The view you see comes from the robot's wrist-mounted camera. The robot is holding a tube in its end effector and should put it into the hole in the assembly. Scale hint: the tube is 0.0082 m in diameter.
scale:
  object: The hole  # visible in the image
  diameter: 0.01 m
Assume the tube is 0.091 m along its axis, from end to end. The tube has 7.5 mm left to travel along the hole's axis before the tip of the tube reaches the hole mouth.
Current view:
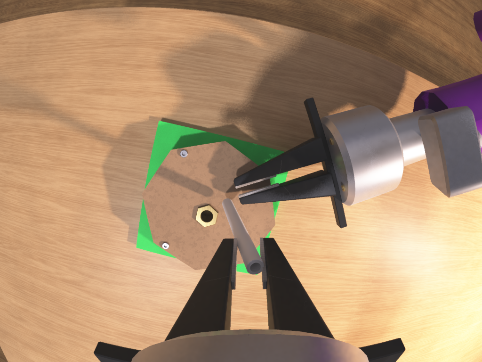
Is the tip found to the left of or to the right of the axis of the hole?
Right

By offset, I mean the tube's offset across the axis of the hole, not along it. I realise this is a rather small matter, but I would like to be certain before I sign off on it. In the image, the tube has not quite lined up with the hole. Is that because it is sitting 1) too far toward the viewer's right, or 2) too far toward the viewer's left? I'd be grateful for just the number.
1

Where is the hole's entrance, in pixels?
(206, 216)

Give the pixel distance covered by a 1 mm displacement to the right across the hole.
1.2

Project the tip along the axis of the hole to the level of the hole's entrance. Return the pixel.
(227, 201)

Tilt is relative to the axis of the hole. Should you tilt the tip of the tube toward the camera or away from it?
away

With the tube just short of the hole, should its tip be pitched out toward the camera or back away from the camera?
Back away from the camera

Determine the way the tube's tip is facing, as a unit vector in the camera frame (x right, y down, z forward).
[-0.19, -0.23, 0.96]

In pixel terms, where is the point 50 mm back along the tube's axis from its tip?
(238, 229)

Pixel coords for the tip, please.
(227, 203)

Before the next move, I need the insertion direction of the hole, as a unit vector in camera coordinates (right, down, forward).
[-0.08, -0.16, 0.98]

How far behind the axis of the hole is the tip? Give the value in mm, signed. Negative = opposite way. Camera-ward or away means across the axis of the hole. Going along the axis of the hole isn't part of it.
-14

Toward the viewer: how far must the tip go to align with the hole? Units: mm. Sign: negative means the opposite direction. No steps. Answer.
-14

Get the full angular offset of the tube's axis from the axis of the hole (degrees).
8°
